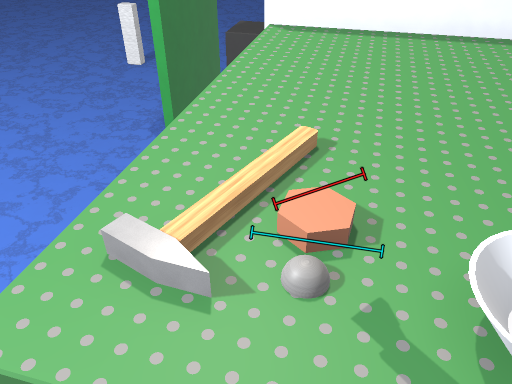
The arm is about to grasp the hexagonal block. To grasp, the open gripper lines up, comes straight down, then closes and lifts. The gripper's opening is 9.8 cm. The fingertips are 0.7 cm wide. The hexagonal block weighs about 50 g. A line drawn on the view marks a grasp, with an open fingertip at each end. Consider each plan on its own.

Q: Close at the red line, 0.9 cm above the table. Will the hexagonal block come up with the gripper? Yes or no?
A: No

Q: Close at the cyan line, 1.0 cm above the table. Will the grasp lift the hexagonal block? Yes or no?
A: No
